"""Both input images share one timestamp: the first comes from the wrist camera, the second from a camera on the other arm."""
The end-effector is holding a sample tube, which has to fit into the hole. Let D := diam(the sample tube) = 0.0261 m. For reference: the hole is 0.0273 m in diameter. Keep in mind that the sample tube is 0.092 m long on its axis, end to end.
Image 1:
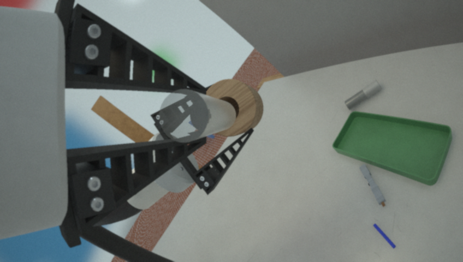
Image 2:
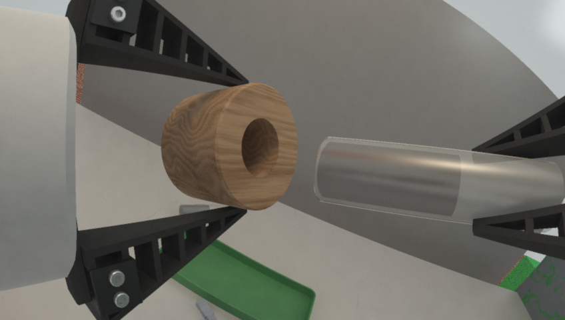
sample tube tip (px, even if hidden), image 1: (221, 115)
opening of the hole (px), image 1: (226, 109)
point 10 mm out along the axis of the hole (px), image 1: (223, 109)
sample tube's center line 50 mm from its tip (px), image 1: (206, 115)
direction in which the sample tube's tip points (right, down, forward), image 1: [0.16, -0.07, 0.98]
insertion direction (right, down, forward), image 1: [0.30, -0.08, 0.95]
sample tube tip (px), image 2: (324, 168)
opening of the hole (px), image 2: (261, 147)
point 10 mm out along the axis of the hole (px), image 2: (279, 148)
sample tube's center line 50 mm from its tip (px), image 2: (450, 185)
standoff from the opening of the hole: 3.13 cm
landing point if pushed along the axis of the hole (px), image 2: (263, 165)
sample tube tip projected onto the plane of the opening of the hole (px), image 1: (232, 115)
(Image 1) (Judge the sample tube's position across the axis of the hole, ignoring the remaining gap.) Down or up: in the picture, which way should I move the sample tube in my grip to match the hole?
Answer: up
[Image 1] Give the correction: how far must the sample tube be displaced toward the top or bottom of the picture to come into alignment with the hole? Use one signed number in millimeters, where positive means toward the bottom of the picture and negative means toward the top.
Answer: -5.6 mm
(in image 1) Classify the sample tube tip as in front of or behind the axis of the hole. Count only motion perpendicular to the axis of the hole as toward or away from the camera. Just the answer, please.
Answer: in front
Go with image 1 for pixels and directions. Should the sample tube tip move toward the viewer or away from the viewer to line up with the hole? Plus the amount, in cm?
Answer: away, 0.60 cm
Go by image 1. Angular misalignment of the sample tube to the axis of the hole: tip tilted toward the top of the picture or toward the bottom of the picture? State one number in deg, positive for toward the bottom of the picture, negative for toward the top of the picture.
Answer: 1
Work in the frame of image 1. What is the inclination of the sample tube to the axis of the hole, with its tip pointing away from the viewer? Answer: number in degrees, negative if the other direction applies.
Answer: 8
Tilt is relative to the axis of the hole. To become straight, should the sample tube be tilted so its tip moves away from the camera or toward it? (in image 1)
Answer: It should be tilted so its tip moves toward the camera.
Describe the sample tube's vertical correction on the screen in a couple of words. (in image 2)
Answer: Move it up
